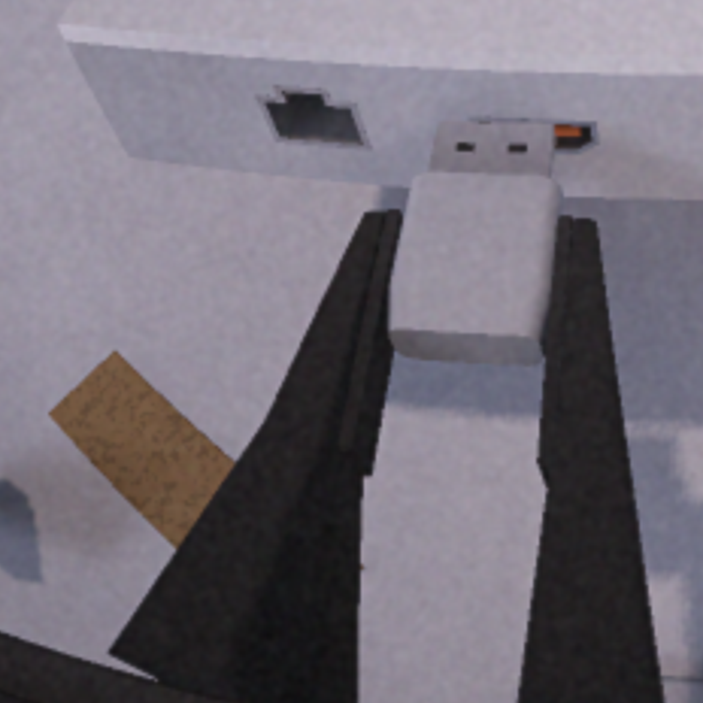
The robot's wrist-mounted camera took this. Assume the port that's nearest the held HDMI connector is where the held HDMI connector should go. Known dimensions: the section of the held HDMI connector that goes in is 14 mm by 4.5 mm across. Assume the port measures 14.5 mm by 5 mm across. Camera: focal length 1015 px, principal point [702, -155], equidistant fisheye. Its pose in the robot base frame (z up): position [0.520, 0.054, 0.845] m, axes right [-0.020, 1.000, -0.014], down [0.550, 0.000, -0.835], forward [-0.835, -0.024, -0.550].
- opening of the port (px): [534, 136]
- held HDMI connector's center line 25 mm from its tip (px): [471, 310]
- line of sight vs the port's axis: 51°
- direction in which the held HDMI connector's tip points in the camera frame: [-0.02, -0.55, 0.84]
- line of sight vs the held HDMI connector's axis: 50°
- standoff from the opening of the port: 3 mm
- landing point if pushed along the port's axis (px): [502, 114]
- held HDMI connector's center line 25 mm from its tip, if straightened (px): [461, 310]

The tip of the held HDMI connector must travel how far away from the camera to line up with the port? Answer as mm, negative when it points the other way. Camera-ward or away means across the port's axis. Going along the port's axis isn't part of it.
3

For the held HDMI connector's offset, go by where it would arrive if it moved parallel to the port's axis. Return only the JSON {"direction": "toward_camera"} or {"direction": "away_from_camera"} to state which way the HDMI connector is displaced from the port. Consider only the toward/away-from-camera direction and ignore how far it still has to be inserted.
{"direction": "toward_camera"}

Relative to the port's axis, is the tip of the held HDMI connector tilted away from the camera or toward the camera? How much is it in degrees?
away, 1°

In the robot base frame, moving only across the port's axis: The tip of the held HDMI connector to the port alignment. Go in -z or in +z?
-z

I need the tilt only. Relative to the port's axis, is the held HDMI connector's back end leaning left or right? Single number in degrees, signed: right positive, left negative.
2

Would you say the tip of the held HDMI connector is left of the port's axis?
yes

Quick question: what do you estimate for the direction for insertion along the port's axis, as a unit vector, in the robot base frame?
[-1.00, 0.00, 0.00]

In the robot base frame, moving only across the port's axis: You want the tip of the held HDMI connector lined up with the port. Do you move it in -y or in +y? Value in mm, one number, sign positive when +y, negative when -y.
4

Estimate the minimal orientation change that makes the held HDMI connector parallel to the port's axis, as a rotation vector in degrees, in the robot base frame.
[0, 0, -2]

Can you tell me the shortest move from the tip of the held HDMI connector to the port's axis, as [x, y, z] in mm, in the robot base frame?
[0.0, 3.5, -3.8]
